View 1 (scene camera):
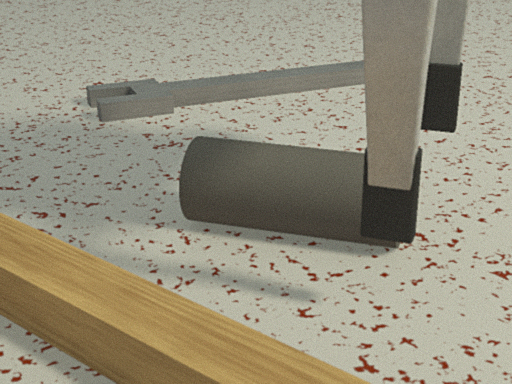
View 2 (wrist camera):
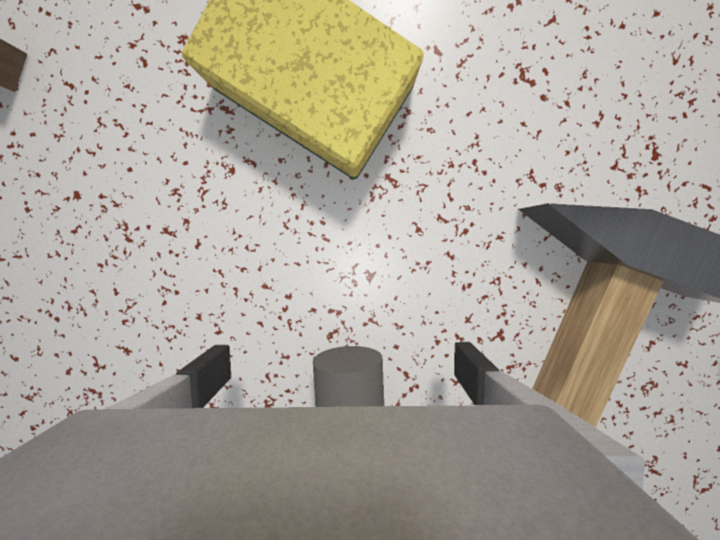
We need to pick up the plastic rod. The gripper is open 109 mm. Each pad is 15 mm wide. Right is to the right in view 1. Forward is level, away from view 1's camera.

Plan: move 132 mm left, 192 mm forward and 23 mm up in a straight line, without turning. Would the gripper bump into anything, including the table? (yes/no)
no
